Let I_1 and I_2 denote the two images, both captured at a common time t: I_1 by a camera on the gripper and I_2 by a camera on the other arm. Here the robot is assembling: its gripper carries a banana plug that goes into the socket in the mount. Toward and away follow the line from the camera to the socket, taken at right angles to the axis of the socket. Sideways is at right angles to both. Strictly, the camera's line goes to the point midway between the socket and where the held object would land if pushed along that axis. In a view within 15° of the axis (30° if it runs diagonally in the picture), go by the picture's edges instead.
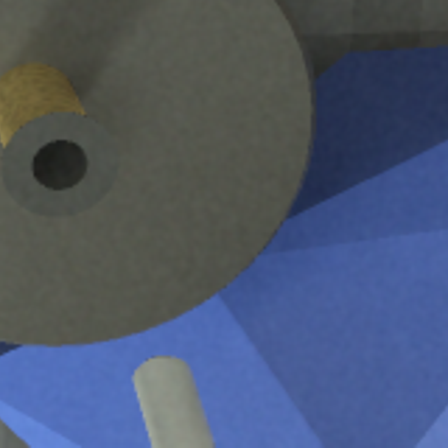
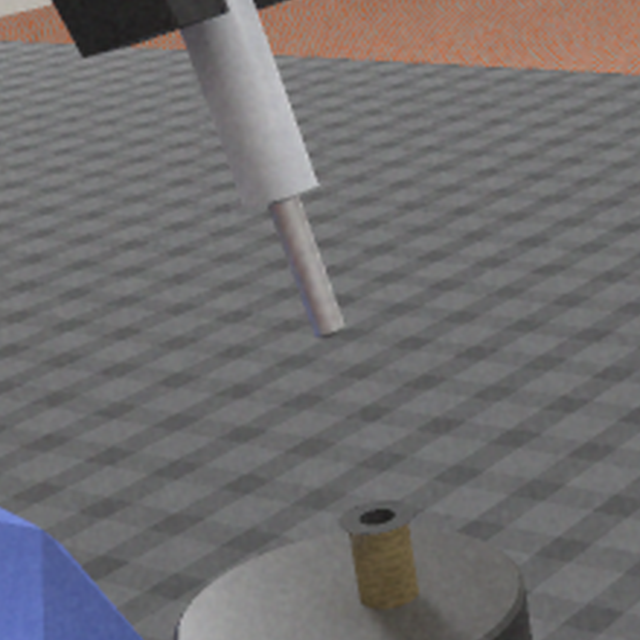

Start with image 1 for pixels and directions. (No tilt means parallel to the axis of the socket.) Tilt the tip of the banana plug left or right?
Left

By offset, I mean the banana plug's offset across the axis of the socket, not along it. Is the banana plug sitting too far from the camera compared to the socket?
Yes

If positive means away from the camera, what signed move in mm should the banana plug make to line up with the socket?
-1.9 mm

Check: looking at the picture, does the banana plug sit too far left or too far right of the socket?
Too far right

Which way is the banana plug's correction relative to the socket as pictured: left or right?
Left

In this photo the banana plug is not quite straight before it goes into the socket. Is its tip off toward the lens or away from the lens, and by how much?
Toward the lens, 14°

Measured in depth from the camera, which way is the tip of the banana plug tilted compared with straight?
Toward the camera

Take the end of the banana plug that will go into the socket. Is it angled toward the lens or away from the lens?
Toward the lens
